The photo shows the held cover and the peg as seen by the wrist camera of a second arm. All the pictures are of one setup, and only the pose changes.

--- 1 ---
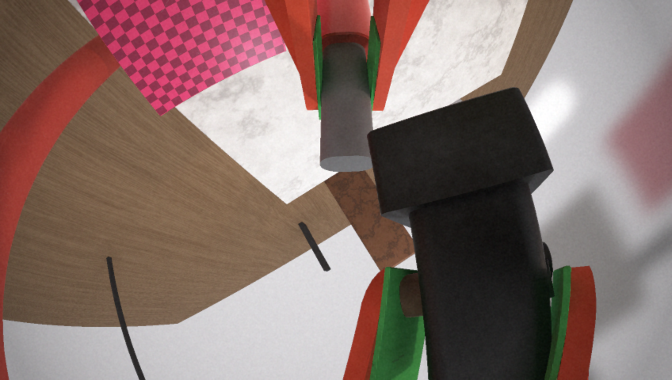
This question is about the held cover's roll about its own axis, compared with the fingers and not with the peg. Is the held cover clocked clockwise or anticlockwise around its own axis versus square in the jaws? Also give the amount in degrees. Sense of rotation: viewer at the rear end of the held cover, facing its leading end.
clockwise, 14°
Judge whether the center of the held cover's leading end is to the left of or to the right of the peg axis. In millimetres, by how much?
right, 21 mm
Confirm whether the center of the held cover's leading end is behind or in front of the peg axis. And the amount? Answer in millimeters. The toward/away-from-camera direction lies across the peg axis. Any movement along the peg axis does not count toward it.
in front, 20 mm
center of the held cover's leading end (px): [449, 135]
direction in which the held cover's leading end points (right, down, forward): [-0.11, -0.95, 0.31]

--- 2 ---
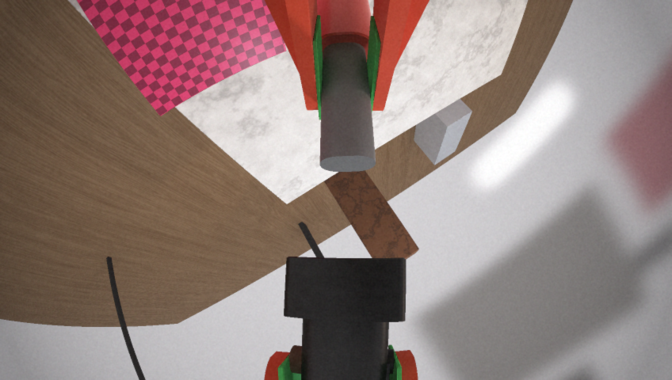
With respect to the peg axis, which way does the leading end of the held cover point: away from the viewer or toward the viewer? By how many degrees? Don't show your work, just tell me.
away, 1°
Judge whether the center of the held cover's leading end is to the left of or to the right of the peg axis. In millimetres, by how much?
0 mm
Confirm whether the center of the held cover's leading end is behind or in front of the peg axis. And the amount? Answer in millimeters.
0 mm
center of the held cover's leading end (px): [349, 261]
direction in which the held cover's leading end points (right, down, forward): [0.03, -0.95, 0.32]

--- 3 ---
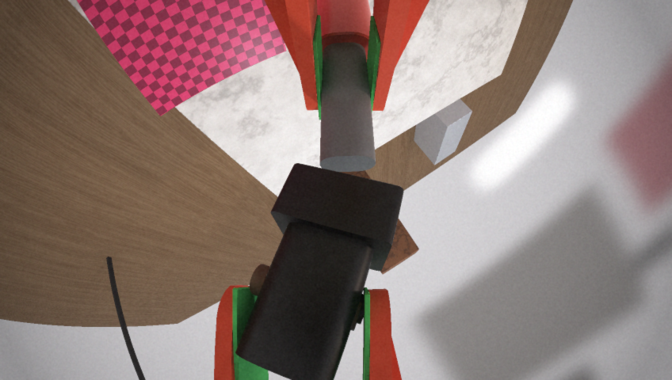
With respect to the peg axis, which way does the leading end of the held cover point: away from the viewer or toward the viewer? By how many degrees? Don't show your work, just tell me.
away, 14°
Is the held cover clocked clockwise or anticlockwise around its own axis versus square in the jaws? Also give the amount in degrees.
clockwise, 2°
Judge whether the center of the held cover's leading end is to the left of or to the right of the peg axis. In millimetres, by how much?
0 mm
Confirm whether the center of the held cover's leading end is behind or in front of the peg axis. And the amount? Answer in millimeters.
in front, 2 mm
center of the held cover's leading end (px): [347, 197]
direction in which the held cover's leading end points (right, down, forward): [0.31, -0.82, 0.49]

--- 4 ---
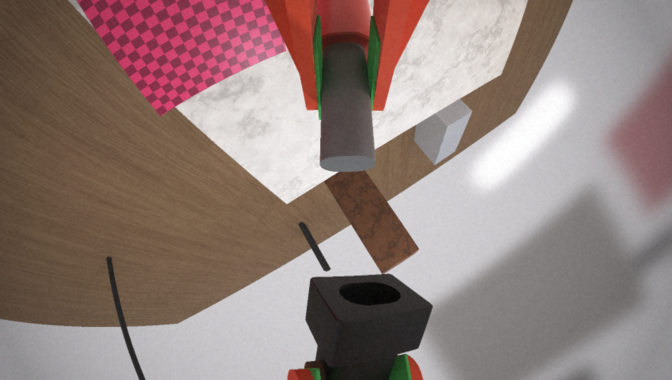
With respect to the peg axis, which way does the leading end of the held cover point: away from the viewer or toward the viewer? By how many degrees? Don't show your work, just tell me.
toward, 23°
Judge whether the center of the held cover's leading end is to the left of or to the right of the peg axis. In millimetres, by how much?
right, 5 mm
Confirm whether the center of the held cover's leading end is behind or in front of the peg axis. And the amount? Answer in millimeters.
behind, 1 mm
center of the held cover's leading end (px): [370, 292]
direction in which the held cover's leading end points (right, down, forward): [0.14, -0.98, -0.11]

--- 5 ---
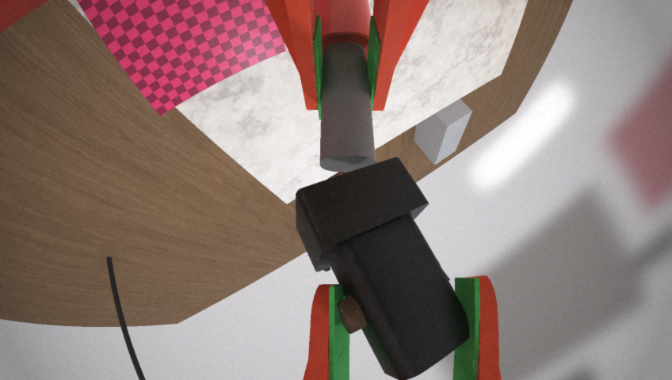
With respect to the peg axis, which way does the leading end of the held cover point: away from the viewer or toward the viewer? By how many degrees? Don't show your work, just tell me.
away, 7°
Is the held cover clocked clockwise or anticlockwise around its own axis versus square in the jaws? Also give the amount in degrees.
clockwise, 23°
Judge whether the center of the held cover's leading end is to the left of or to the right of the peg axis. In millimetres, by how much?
left, 1 mm
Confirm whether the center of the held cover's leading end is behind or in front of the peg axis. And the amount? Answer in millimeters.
in front, 3 mm
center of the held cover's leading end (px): [344, 194]
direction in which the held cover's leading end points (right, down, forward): [-0.42, -0.81, 0.40]

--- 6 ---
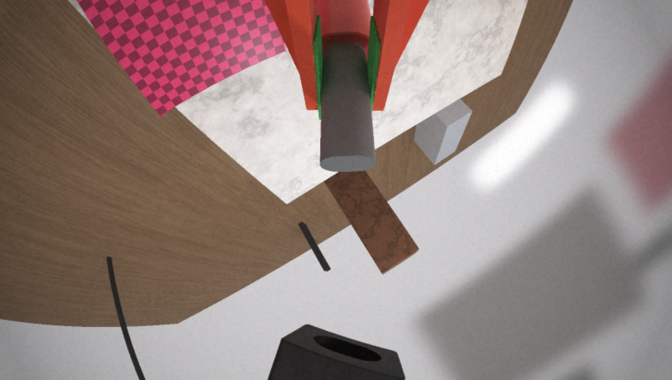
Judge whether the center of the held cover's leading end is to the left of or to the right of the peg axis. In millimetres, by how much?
0 mm
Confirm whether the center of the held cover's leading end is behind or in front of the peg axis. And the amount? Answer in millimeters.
in front, 5 mm
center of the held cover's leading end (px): [347, 348]
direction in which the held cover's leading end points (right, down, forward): [0.31, -0.91, 0.27]

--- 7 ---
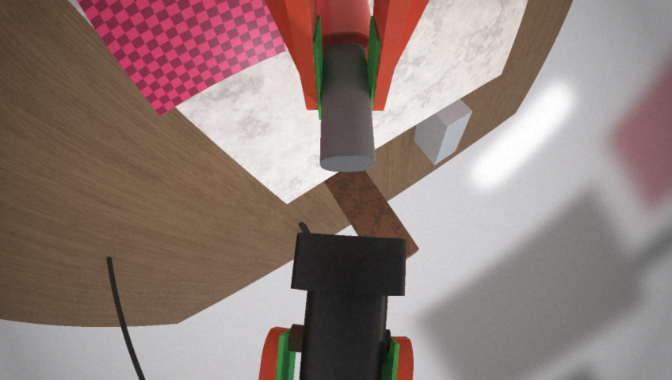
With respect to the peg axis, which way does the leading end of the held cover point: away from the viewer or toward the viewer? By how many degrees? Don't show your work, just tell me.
away, 5°
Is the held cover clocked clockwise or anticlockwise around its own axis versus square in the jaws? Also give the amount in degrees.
0°
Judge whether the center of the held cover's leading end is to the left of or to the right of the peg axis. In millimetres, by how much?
right, 1 mm
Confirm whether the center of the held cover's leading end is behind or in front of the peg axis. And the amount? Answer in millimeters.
behind, 4 mm
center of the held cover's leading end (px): [351, 244]
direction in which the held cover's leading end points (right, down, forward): [0.08, -0.92, 0.38]

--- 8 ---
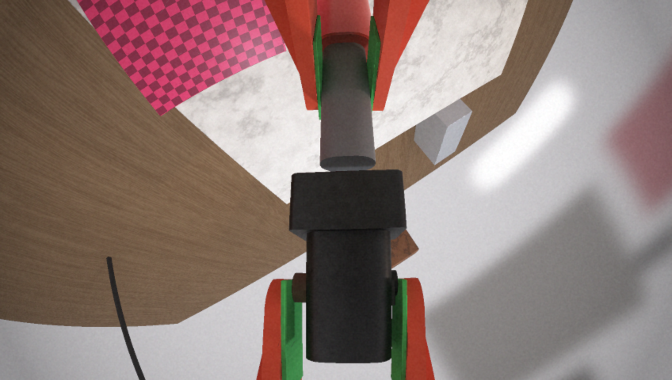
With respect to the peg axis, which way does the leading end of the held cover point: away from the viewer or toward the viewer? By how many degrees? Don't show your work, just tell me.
0°
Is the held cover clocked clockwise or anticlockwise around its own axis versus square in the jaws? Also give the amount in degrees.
0°
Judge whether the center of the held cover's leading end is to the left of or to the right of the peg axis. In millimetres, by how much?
0 mm
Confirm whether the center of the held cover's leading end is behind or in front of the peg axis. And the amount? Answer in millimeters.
0 mm
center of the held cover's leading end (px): [348, 185]
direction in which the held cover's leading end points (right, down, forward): [0.00, -0.95, 0.30]
